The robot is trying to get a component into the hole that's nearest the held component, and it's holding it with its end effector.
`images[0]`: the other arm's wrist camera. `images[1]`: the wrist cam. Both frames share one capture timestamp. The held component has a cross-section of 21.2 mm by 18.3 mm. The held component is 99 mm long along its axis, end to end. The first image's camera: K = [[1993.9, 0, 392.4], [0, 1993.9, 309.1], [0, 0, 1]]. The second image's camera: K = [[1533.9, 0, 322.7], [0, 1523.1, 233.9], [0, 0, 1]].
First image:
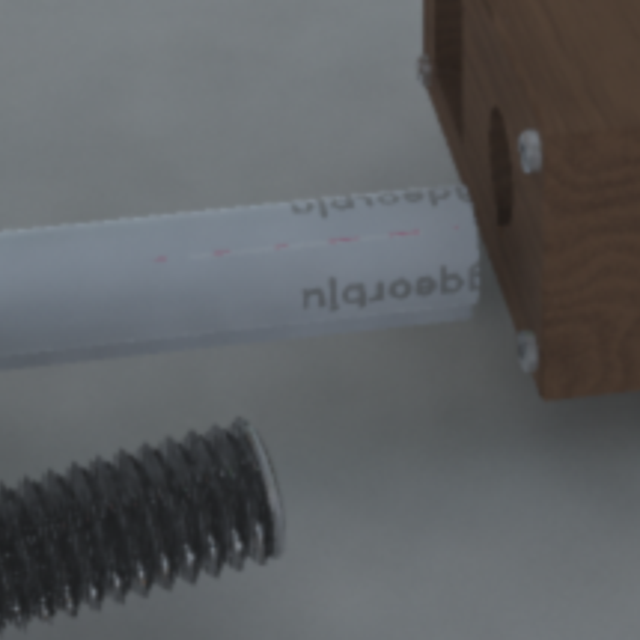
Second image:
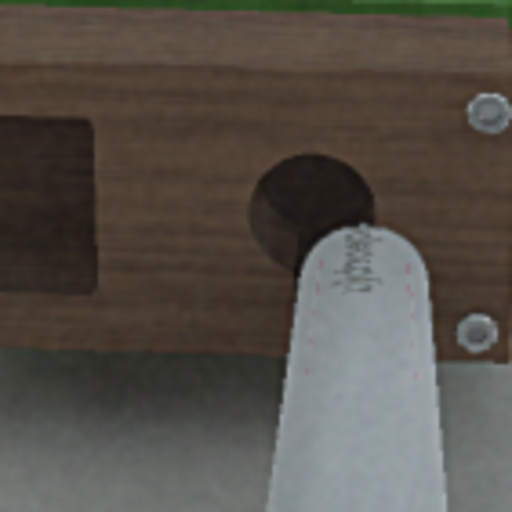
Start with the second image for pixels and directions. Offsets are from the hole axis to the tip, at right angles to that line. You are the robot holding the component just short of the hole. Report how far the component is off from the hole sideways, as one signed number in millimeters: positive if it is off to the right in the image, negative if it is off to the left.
+8.2 mm
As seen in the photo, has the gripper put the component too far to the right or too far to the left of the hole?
It has put it too far to the right.
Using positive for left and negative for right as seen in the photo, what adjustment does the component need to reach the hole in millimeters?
+8.2 mm
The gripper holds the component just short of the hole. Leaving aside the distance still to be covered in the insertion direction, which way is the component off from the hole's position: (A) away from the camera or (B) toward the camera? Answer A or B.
A
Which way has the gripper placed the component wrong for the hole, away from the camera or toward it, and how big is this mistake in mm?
Away from the camera, 8.0 mm.
